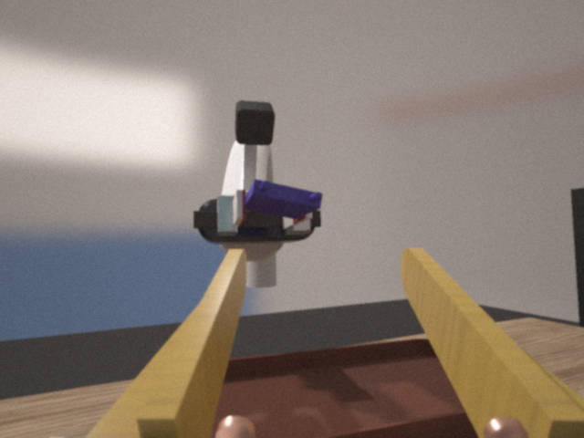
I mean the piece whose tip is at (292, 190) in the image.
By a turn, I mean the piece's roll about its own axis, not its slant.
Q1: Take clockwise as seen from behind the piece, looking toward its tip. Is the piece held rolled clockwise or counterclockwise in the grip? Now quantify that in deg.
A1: Counterclockwise, 12°
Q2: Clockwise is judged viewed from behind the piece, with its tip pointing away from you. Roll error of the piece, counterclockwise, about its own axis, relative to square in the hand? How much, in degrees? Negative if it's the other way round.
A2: 12
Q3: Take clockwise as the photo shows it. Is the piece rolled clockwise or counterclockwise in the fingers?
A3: Clockwise
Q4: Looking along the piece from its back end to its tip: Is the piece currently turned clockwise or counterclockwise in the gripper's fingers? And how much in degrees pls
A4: Counterclockwise, 12°
